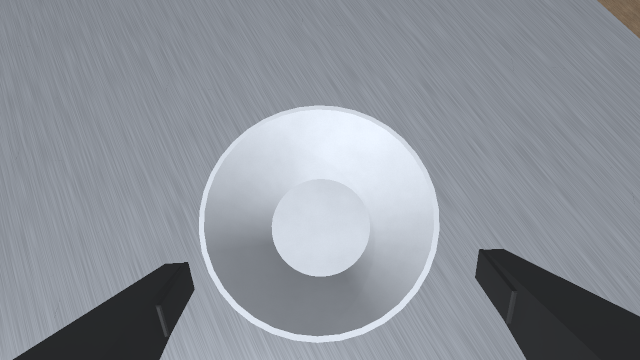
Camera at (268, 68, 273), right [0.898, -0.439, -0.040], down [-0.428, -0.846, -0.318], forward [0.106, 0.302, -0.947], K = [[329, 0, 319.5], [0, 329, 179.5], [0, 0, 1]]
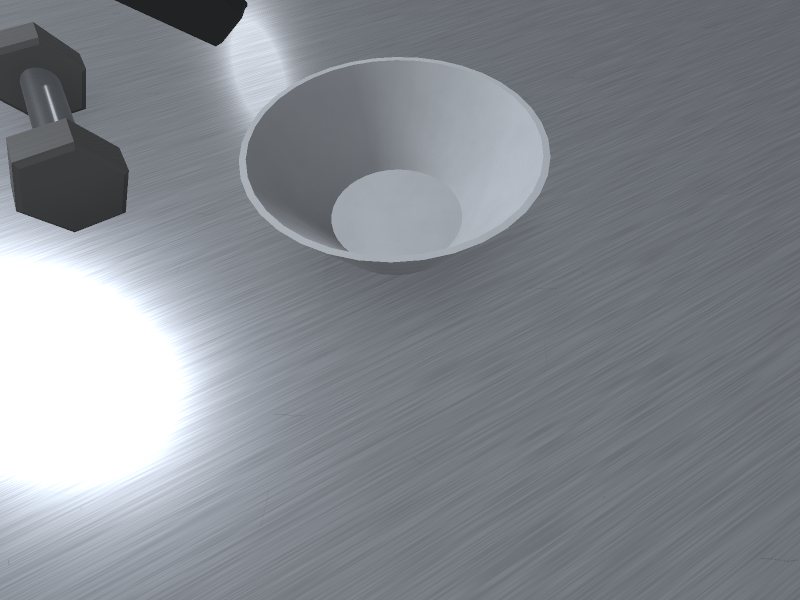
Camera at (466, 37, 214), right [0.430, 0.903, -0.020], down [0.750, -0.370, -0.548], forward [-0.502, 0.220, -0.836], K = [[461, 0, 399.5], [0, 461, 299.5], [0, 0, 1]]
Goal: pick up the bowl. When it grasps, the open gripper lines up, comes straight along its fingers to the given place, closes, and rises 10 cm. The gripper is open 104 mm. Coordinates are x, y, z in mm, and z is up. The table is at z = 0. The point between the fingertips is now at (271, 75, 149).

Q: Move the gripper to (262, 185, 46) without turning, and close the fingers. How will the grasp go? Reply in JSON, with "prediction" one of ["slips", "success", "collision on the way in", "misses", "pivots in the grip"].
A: {"prediction": "pivots in the grip"}

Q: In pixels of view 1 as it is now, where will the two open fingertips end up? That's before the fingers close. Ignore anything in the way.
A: (189, 151) and (325, 143)

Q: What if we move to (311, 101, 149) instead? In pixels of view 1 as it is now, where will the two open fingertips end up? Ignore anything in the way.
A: (264, 168) and (523, 155)
